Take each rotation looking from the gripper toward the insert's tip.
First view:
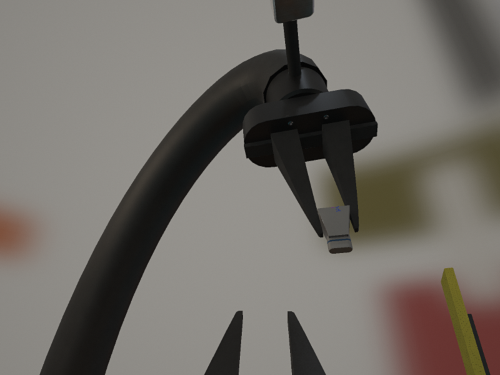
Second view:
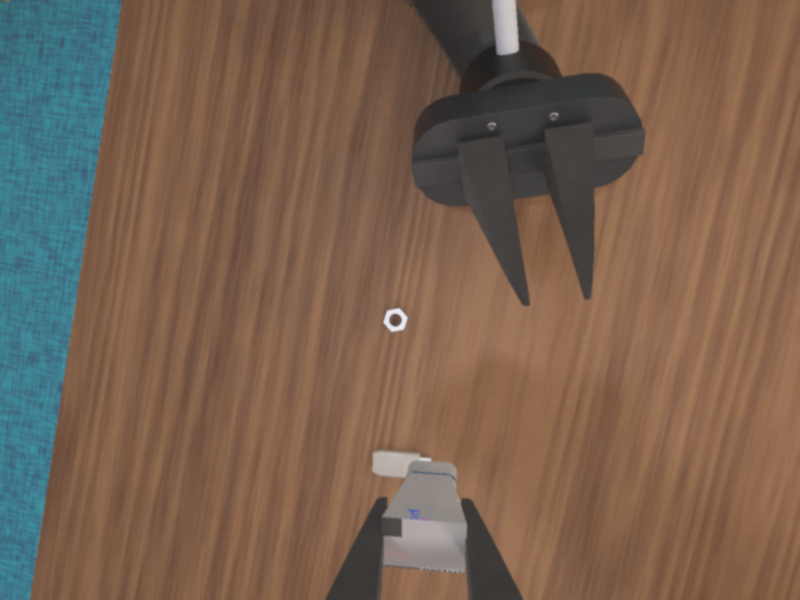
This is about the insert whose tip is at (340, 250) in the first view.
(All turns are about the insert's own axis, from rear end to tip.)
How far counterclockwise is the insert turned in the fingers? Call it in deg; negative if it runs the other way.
0
